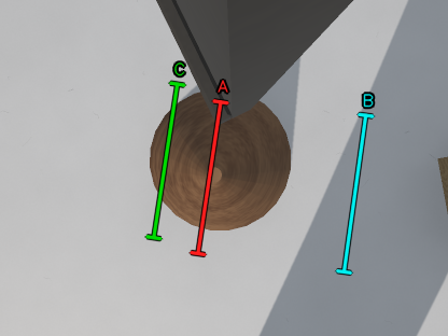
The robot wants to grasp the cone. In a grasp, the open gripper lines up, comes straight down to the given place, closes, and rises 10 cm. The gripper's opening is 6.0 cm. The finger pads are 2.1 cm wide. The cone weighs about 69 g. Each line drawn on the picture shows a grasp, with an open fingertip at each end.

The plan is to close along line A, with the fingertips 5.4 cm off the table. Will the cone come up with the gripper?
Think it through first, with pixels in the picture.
Open fingertips: (197, 253) and (220, 102)
Way in: clear.
The fingers overlap it by 2.4 cm from their tips.
Width at the pads: 2.4 cm
Once gripped, the pads press on it about 25° from head-on.
Weight: about 69 g
Center of mass: (219, 162), 0.1 cm horizontally from the middle of where it's gripped
The pads can hold that.
Answer: Yes
